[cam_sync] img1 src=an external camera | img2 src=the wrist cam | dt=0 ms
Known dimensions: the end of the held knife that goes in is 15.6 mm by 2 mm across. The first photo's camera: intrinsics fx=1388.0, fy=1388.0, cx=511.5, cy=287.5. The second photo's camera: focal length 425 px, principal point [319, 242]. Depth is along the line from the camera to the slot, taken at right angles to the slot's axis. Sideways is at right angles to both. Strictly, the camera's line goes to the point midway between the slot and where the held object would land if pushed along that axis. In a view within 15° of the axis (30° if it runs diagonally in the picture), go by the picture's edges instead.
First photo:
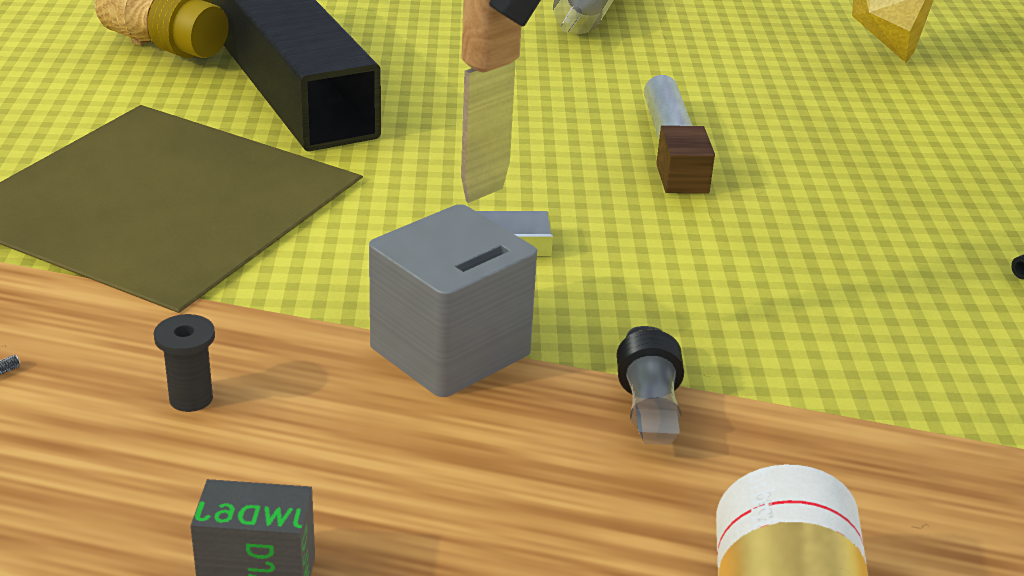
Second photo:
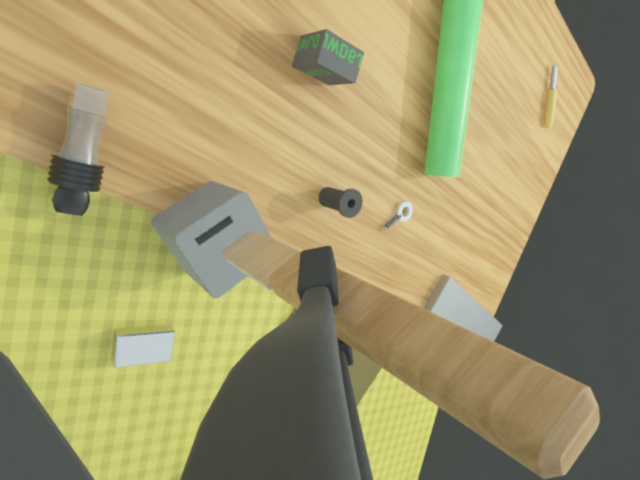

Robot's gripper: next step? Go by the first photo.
It's lined up and straight, so slide it straight in.
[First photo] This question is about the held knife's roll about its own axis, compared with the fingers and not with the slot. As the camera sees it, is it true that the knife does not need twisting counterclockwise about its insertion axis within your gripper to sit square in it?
Yes
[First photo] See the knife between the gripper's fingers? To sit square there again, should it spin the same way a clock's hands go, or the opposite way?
It should spin the same way as a clock's hands, by 11°.
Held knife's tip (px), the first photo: [484, 195]
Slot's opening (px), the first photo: [482, 257]
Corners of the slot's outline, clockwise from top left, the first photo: [454, 265], [501, 244], [509, 250], [463, 271]
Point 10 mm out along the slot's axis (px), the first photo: [484, 226]
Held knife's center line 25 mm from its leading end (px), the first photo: [488, 110]
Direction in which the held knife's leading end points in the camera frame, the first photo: [-0.05, 0.83, 0.56]
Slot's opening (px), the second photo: [214, 230]
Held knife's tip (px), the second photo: [235, 241]
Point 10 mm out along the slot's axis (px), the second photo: [224, 236]
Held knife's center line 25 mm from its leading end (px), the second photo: [267, 260]
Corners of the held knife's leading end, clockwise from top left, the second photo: [221, 250], [248, 231], [249, 233], [222, 252]
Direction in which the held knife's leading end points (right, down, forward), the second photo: [-0.57, -0.24, 0.79]
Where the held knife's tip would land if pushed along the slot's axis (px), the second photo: [215, 230]
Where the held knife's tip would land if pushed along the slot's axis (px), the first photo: [481, 258]
